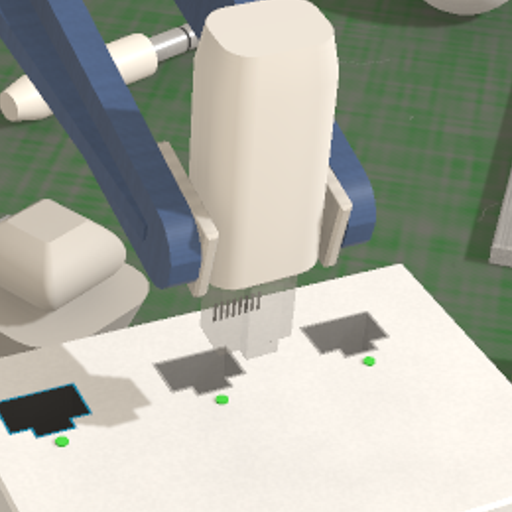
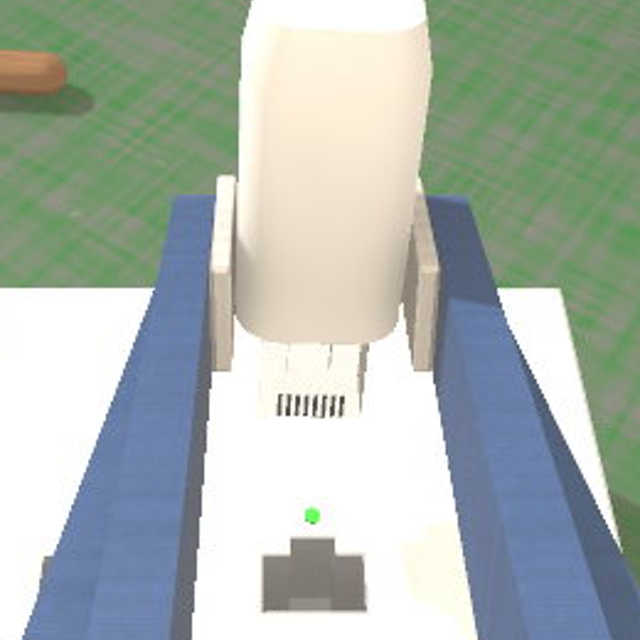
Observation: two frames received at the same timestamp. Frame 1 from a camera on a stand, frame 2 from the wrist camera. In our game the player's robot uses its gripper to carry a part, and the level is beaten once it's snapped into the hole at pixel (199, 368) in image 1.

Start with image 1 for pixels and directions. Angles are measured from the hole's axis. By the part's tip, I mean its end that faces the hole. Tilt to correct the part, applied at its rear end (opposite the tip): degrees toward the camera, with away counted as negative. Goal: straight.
-6°
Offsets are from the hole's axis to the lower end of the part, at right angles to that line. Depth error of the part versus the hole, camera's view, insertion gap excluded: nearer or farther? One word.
nearer
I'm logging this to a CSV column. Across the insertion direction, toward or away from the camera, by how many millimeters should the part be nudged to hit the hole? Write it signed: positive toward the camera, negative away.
-12.2
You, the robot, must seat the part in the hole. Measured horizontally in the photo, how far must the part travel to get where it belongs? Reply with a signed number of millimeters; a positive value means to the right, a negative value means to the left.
-6.7 mm
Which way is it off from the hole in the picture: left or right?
Right
